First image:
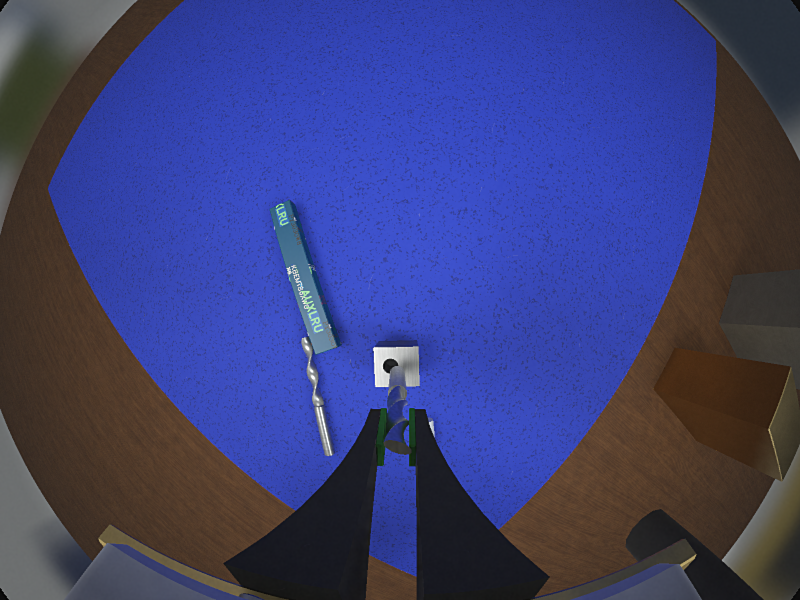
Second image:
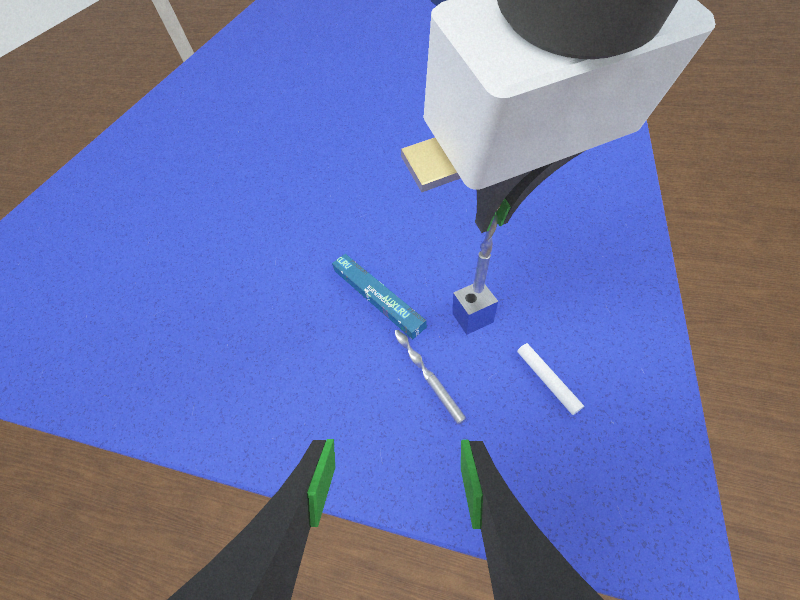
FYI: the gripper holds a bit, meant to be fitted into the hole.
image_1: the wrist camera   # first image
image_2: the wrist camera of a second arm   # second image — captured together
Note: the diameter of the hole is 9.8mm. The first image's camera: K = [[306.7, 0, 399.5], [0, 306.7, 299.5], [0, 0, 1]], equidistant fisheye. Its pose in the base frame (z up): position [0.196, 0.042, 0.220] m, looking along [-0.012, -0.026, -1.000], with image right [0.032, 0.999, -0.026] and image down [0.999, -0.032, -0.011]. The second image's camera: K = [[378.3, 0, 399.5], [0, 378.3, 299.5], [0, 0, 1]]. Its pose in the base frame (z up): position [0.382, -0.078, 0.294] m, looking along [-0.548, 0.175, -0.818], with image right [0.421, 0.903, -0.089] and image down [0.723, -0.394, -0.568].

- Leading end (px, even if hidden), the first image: [397, 372]
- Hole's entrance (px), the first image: [390, 366]
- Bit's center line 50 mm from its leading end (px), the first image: [397, 399]
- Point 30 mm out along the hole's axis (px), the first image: [387, 377]
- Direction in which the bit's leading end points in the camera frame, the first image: [-0.01, 0.00, 1.00]
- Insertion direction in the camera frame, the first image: [0.03, 0.01, 1.00]
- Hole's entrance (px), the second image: [471, 298]
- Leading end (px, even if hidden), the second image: [477, 289]
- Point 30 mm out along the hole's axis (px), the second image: [473, 275]
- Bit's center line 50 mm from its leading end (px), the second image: [486, 246]
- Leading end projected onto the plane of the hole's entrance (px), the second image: [476, 297]
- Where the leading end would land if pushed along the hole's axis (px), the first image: [397, 368]
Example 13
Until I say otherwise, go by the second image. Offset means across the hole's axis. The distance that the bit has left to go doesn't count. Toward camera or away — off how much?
1.3 mm away from the camera.
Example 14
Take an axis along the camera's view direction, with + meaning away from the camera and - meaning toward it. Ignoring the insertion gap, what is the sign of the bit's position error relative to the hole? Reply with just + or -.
+
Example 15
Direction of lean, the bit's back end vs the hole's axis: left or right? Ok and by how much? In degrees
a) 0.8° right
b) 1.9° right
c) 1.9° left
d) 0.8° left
b
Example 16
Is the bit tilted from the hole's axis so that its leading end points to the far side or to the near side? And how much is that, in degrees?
Near side, 0.9°
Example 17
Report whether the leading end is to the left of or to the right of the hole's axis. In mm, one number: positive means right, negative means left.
4.7
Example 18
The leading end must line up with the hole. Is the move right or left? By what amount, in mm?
Left, 4.7 mm
